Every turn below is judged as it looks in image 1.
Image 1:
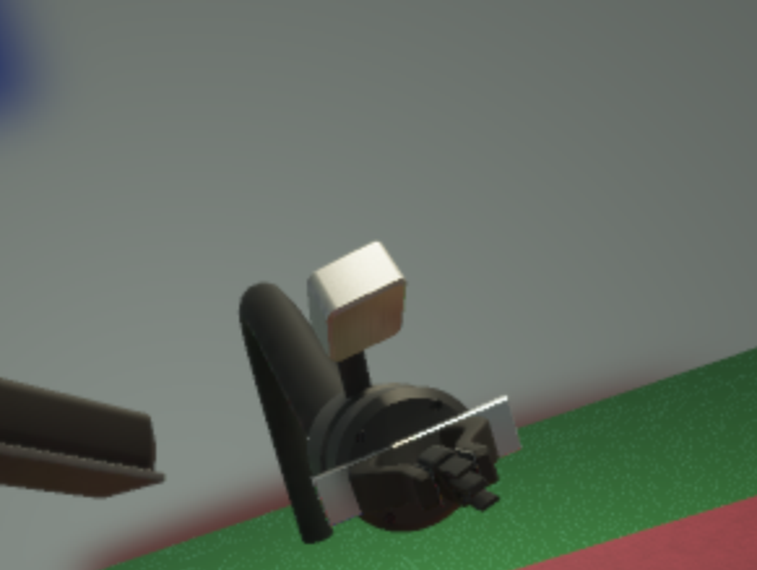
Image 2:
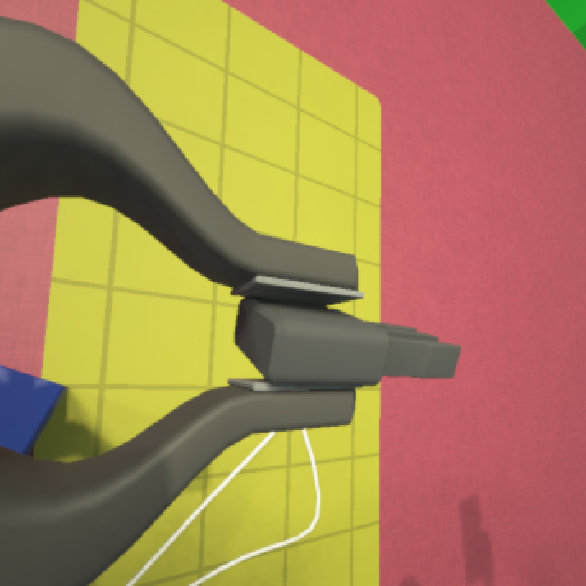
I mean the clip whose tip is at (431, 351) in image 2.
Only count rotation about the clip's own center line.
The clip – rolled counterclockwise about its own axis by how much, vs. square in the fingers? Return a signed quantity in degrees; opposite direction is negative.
18
